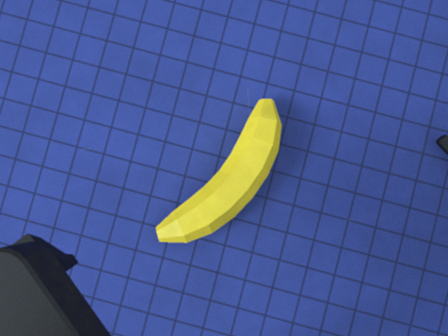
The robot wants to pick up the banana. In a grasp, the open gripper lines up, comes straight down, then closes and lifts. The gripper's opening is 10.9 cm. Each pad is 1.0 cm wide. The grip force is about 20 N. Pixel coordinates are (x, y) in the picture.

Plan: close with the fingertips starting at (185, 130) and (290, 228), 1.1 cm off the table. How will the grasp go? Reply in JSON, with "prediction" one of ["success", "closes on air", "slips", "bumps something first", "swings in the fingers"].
{"prediction": "success"}
